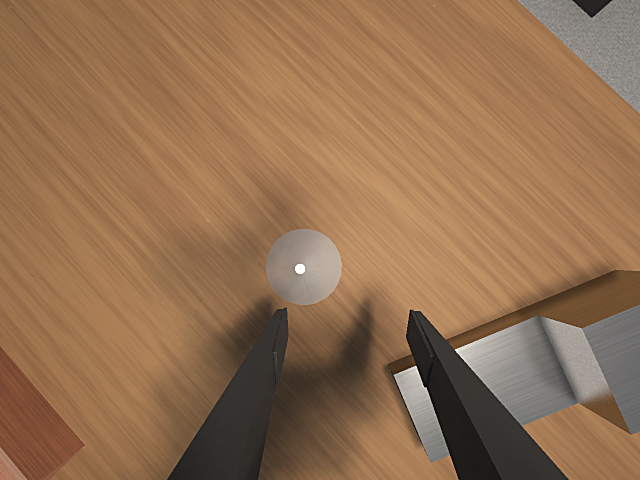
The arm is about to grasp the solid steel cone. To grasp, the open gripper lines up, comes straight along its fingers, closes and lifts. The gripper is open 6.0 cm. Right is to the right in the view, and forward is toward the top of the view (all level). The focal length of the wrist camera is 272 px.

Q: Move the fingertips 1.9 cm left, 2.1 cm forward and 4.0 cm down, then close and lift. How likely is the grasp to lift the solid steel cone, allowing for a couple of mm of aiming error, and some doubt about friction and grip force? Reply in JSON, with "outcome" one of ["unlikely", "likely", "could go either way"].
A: {"outcome": "unlikely"}
